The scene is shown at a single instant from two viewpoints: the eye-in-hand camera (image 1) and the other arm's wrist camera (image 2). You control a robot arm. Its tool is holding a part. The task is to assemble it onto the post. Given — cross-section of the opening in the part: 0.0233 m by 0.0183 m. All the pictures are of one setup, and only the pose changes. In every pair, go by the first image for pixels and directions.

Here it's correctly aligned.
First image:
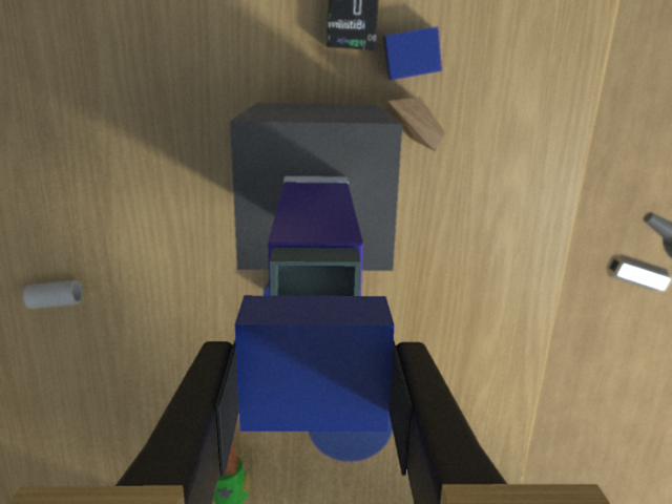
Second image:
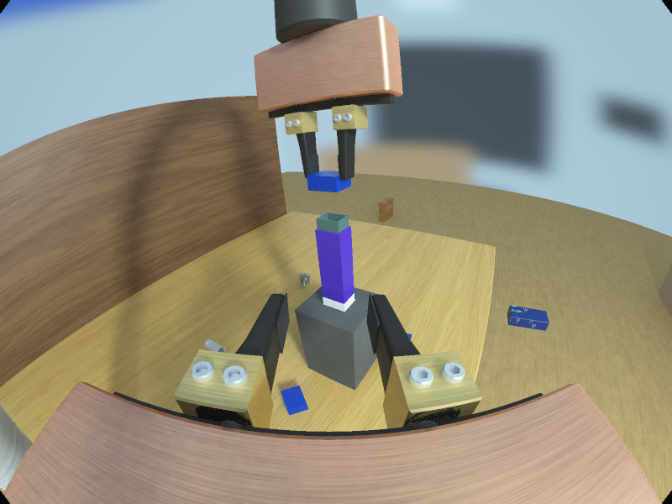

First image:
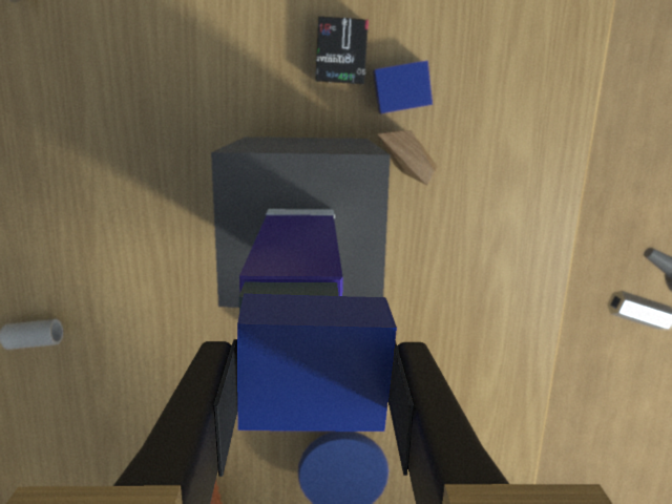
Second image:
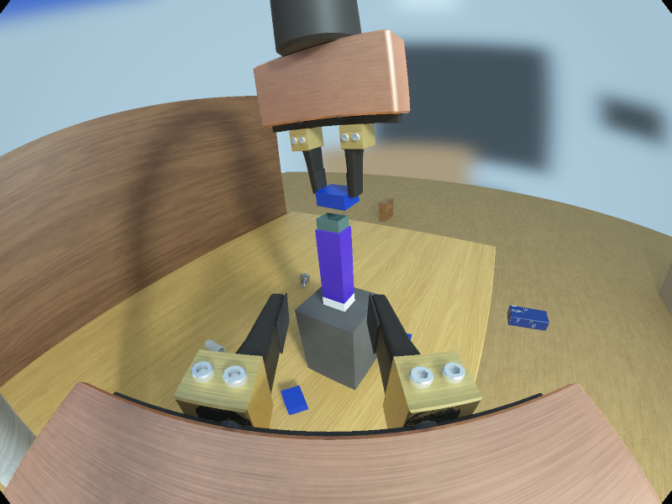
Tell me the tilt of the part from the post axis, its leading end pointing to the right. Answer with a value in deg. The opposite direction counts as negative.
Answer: -2.3
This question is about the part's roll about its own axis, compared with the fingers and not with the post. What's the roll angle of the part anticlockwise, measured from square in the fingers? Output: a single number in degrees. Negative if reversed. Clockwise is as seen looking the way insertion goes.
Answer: -2.3
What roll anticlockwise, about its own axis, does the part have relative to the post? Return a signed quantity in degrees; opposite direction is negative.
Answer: -2.2
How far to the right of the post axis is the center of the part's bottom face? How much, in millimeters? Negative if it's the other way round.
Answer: 5.1
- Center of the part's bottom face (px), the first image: (313, 344)
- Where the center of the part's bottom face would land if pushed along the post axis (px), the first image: (313, 321)

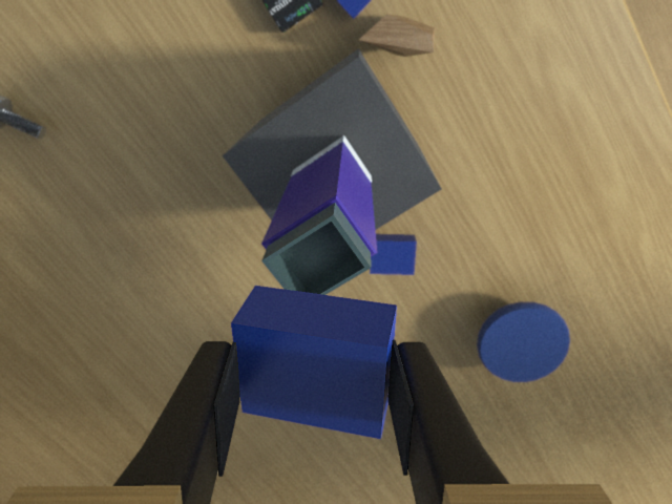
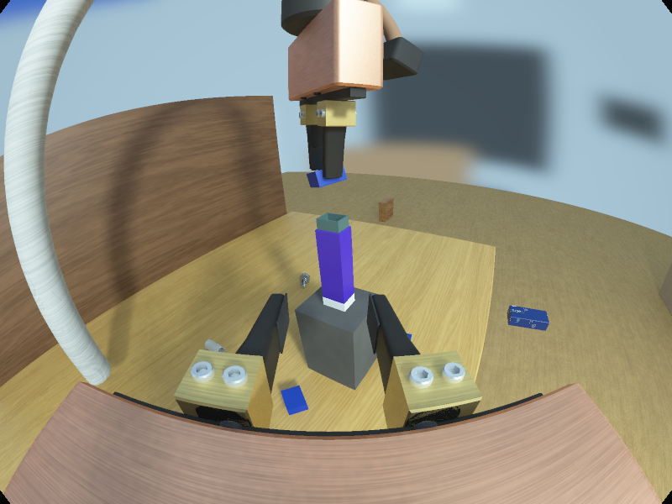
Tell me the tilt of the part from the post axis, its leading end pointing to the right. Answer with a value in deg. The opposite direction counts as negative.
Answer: 9.9
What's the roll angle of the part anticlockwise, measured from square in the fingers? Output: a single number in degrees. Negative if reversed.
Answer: 1.5
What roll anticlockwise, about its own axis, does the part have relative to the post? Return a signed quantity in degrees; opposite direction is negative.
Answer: -35.6
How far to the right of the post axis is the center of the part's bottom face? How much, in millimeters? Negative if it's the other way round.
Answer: 4.1
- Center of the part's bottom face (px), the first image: (324, 339)
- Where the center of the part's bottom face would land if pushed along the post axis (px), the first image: (331, 274)

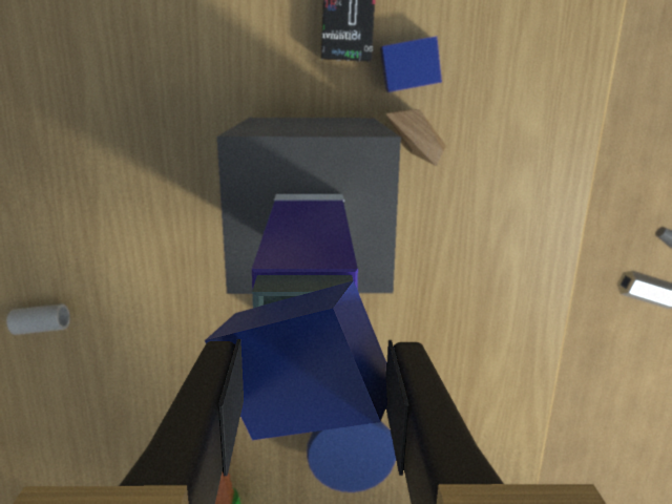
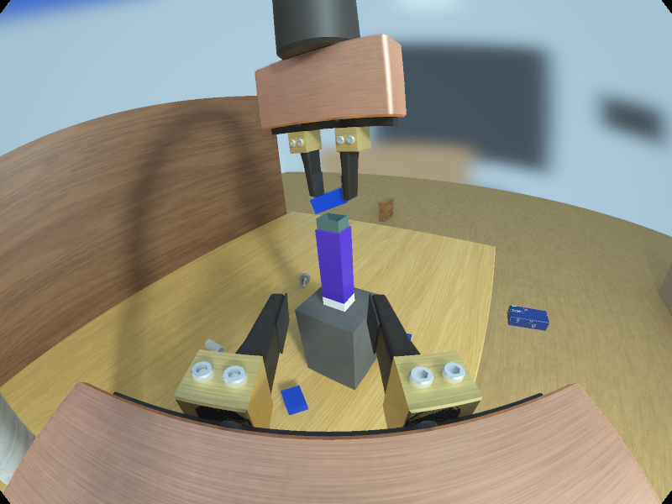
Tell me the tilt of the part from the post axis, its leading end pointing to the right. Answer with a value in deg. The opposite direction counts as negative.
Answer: 20.2
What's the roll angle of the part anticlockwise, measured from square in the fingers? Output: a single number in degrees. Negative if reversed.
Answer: 24.2
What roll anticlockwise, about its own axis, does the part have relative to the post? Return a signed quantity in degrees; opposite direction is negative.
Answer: 23.2
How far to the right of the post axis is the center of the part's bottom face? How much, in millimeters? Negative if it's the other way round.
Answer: 2.0
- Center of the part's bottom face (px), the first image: (313, 346)
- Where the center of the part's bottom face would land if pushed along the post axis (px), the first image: (313, 324)

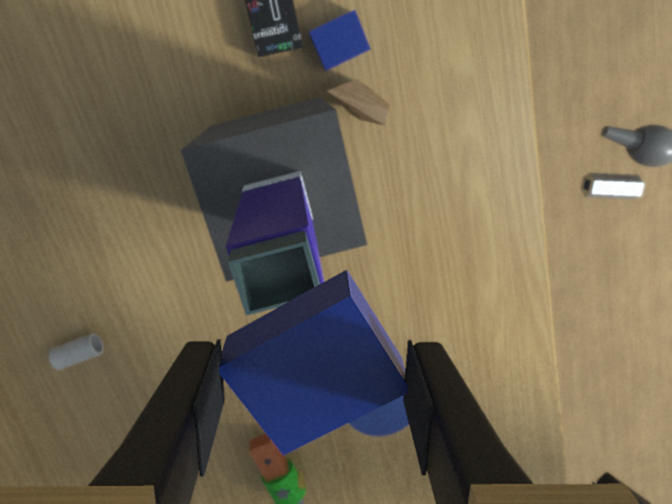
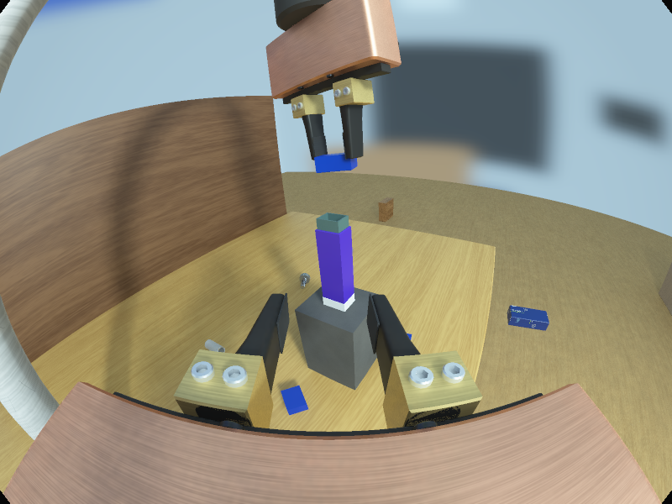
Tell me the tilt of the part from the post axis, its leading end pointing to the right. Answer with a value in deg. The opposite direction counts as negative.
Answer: 3.6
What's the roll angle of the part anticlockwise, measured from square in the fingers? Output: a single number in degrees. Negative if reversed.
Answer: 31.5
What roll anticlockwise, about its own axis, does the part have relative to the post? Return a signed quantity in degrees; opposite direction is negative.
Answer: 16.7
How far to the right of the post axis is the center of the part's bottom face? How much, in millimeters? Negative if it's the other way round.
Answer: 8.3
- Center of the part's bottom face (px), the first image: (315, 345)
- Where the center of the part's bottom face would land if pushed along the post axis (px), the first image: (306, 271)
